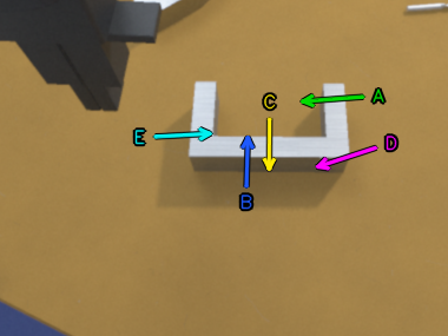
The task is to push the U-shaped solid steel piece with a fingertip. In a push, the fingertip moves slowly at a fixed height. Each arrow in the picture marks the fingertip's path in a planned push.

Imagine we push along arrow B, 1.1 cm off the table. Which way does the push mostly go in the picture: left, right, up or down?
up

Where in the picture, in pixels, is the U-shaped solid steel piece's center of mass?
(269, 138)

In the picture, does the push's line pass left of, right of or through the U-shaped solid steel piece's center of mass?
Left of it

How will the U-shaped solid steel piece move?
It slides, and turns clockwise by about 20° (seen from above).
